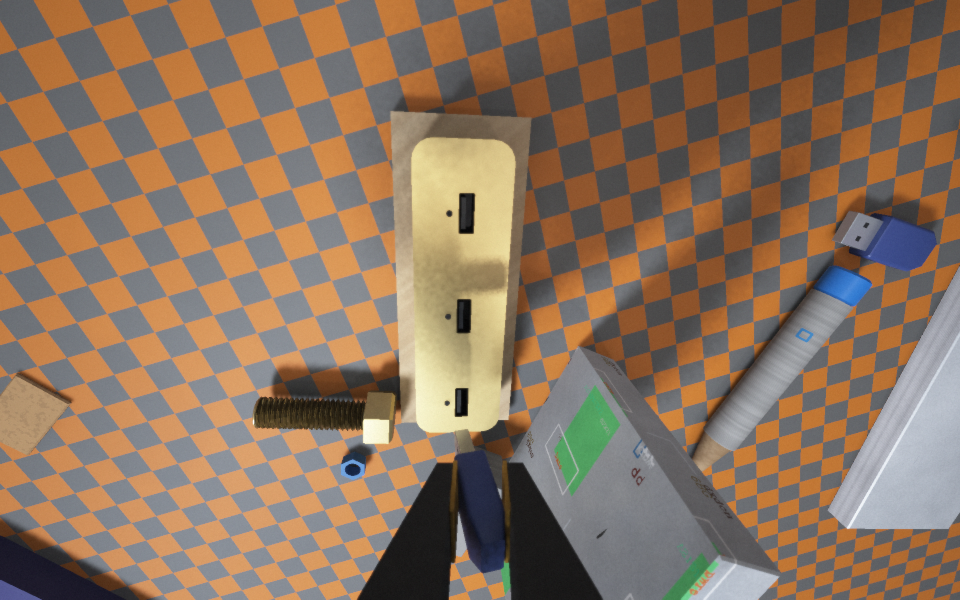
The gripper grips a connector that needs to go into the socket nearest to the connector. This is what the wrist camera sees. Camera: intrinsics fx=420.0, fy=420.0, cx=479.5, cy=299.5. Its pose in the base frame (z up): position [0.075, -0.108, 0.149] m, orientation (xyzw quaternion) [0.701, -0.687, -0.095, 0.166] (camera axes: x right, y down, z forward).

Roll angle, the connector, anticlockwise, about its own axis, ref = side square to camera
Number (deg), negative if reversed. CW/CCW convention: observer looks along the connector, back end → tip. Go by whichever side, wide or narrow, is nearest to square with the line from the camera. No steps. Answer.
-11
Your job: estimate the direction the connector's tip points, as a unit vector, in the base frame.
[0.03, 0.14, -0.99]
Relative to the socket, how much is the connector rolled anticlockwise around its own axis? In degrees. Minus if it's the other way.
+2
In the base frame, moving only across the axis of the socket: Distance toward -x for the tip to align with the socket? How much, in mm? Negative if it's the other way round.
-2
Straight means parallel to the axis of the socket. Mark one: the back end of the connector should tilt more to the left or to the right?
left
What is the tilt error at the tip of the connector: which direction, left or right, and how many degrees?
Left, 8°
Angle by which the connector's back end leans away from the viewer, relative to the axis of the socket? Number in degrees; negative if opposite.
+3
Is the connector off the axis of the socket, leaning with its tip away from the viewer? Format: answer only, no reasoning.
No
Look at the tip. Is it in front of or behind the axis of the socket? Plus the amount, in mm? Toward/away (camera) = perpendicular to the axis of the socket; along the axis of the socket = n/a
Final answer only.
Behind, 2 mm
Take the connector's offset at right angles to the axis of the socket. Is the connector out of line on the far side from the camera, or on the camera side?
On the far side from the camera, 2 mm.
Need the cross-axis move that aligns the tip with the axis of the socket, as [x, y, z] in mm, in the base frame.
[2.0, -1.0, 0.0]
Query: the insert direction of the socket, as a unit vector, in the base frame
[0.00, 0.00, -1.00]
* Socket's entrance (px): (461, 402)
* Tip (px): (461, 444)
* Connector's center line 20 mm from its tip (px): (475, 494)
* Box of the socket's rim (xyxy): [454, 387, 468, 416]
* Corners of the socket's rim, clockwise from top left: (455, 388), (468, 387), (467, 416), (454, 416)
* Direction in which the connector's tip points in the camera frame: [-0.23, -0.39, 0.89]
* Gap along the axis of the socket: 20 mm
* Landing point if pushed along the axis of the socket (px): (458, 407)
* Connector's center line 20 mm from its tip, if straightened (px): (465, 493)
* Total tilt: 8 degrees
